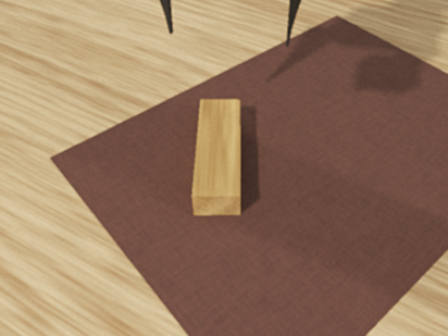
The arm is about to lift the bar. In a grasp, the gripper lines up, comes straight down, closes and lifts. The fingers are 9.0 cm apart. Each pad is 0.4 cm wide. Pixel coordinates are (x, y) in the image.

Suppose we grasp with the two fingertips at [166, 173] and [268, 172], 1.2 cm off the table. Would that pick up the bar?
Yes.
